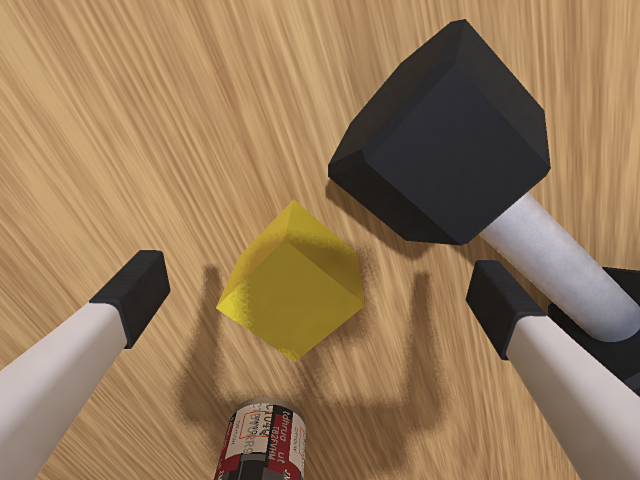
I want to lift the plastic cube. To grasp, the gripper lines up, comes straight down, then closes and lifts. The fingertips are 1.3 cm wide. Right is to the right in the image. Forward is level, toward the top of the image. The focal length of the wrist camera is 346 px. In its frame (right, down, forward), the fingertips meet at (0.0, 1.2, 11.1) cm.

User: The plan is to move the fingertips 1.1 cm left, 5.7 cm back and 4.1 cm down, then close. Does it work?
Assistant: No.
